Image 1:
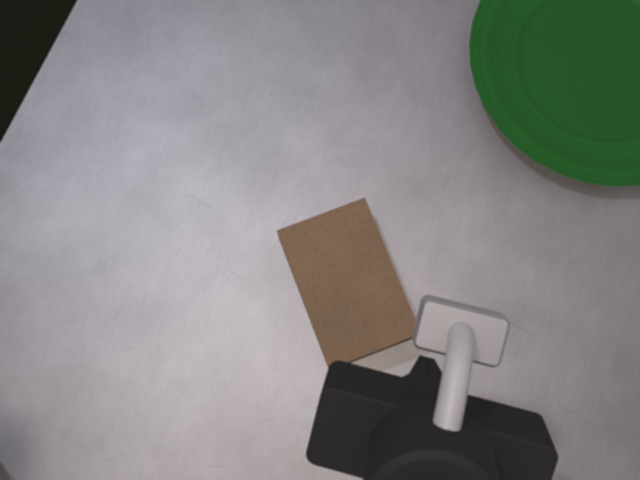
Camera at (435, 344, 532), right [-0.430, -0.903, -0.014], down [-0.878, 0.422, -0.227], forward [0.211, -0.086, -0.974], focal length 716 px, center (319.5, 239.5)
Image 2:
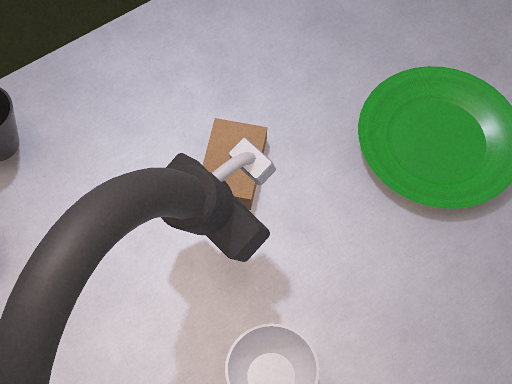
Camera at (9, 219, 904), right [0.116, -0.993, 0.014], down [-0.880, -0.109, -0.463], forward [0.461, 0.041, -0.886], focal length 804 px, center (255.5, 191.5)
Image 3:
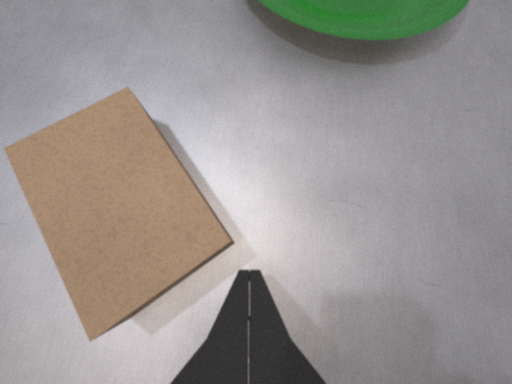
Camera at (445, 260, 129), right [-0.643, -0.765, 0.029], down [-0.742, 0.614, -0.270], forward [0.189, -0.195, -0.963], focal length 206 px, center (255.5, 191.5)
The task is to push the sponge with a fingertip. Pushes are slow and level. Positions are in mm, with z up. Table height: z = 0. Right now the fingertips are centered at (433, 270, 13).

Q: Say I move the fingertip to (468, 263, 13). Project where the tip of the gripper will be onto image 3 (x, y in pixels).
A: (218, 219)

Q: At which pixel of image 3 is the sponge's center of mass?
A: (129, 199)

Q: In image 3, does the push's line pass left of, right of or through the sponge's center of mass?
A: Right of it

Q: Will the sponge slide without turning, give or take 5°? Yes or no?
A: No
